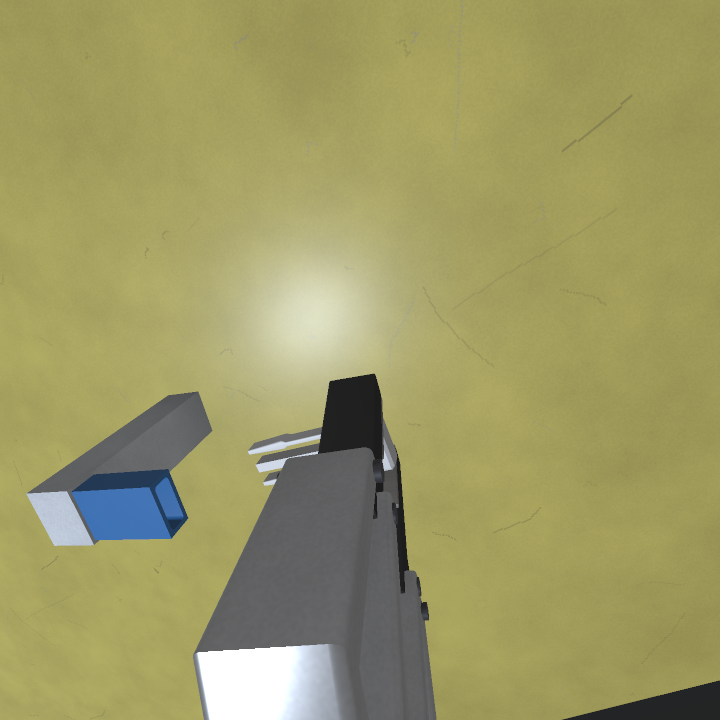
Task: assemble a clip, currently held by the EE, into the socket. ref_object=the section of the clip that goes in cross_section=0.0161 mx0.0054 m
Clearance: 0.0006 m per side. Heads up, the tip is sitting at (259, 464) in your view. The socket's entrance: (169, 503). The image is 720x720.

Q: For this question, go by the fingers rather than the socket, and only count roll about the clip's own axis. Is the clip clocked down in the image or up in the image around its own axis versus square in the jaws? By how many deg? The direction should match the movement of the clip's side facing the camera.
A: up, 18°

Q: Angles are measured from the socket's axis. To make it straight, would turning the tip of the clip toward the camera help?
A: Yes

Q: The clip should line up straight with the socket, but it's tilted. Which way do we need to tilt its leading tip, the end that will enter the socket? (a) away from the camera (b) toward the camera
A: b

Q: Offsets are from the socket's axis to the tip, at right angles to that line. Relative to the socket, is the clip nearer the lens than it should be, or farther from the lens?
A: Farther

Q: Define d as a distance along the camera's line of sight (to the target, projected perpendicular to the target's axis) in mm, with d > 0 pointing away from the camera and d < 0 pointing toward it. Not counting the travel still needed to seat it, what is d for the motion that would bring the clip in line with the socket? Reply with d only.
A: -11

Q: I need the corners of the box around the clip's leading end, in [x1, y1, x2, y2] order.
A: [247, 442, 271, 486]

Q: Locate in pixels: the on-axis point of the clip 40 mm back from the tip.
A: (365, 441)

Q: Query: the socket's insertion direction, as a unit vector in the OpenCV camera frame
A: [-0.95, 0.13, 0.27]

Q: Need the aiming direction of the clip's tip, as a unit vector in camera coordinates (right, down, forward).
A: [-0.91, 0.26, 0.31]

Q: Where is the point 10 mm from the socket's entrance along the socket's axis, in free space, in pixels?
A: (195, 502)

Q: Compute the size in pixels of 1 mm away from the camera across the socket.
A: 2.1

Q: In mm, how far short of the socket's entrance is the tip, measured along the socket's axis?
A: 27 mm

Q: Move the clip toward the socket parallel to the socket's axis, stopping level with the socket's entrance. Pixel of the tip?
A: (193, 468)

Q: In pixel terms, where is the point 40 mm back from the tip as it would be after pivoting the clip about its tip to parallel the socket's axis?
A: (370, 456)
